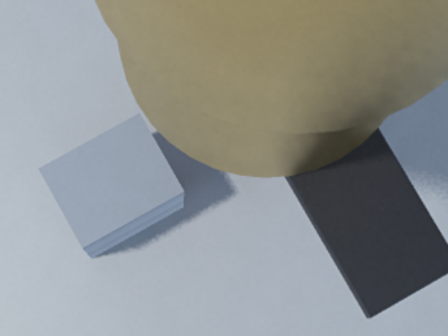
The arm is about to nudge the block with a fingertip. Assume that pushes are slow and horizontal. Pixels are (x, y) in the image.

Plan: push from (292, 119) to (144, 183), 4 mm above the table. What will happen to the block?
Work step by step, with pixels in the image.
In the image, it goes mostly left.
The center of mass is at (114, 189). Projected to the push's height, it's at (116, 195).
The push's line passes through the center of mass.
Pushing left, through the center of mass, slides it with almost no turn.
Answer: It slides along with almost no turn.
